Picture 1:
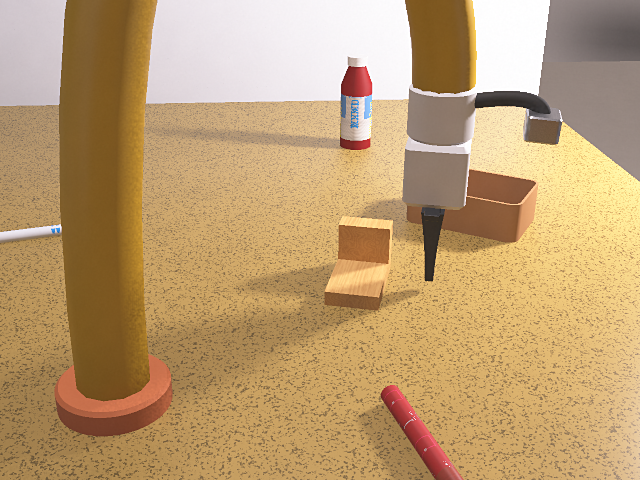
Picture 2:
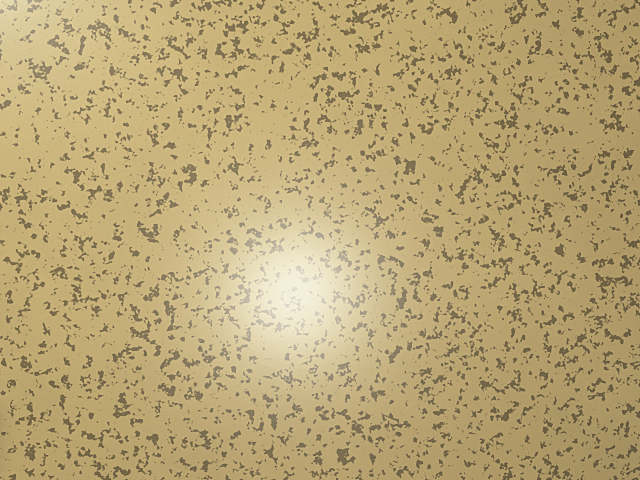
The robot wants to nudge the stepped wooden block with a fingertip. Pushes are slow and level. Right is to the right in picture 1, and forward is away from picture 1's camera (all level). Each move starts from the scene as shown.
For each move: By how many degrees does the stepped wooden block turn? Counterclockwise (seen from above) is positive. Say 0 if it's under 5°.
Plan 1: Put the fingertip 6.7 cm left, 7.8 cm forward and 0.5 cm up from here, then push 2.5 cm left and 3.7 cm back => 27
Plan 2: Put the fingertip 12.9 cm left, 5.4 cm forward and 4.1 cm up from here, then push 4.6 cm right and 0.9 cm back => -7
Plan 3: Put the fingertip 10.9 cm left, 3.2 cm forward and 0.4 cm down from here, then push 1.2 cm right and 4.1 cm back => 10
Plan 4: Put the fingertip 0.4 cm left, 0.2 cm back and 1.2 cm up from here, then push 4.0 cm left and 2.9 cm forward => 11
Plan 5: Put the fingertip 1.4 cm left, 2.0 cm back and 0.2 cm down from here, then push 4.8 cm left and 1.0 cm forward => -17
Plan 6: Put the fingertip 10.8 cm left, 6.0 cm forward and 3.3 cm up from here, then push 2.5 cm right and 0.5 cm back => -7
